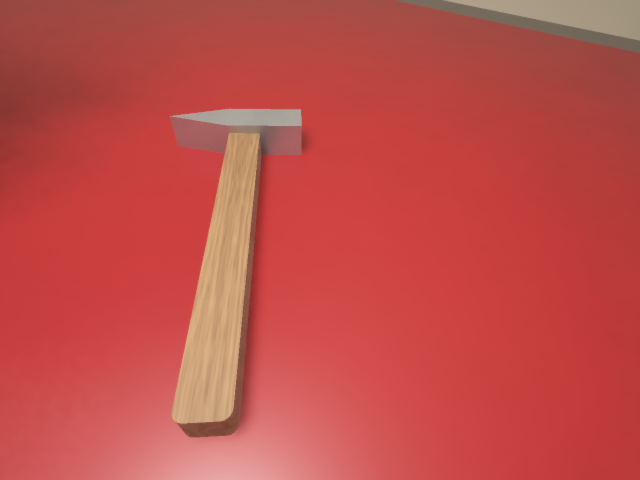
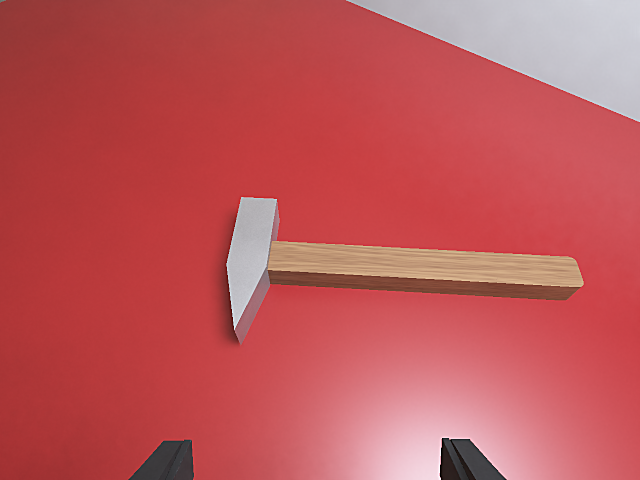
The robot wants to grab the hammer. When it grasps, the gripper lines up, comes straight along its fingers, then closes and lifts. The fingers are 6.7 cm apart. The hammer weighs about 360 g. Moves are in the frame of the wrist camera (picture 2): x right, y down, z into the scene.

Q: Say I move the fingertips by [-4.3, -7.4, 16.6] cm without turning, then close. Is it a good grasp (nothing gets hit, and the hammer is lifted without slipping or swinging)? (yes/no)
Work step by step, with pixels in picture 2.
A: Open fingertips: [204, 218] and [303, 218]
Their height above the table: 1.4 cm
Way in: clear.
The fingers overlap it by 2.0 cm from their tips.
Width at the pads: 2.3 cm
Once gripped, the pads press on it head-on.
Weight: about 360 g
Center of mass: [272, 256]
The pads can hold that.
Answer: yes
